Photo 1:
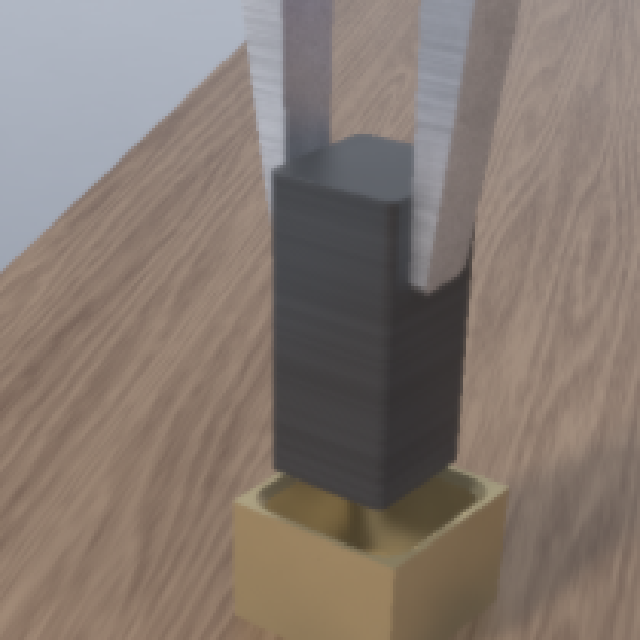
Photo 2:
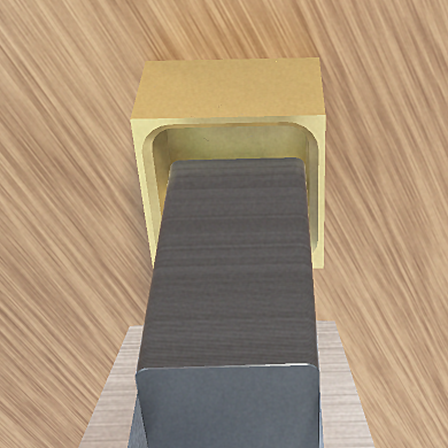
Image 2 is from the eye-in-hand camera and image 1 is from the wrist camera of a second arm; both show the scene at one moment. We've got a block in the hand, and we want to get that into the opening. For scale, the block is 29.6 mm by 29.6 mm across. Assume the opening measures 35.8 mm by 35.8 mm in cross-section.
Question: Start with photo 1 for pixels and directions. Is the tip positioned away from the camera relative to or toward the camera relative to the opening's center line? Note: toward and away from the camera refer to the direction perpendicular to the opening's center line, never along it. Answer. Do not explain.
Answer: Away
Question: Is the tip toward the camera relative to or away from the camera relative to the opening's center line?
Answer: Away
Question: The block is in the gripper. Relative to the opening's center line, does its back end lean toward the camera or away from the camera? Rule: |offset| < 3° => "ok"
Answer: ok
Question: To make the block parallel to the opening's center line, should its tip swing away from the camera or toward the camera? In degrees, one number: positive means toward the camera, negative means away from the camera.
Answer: 0
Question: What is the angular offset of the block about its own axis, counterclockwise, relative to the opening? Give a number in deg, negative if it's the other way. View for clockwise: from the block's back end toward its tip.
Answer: 0
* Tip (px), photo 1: (365, 463)
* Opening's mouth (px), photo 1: (371, 493)
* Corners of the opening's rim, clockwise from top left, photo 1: (255, 499), (354, 438), (486, 488), (390, 556)
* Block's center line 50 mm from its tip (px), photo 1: (373, 237)
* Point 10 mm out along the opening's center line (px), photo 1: (373, 452)
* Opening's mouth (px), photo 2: (233, 198)
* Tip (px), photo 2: (240, 214)
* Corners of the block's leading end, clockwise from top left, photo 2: (169, 159), (305, 156), (305, 264), (182, 267)
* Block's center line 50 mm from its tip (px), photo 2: (234, 369)
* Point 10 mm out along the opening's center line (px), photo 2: (232, 223)
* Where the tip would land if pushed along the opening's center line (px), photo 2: (241, 198)
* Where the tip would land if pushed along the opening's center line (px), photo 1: (364, 491)
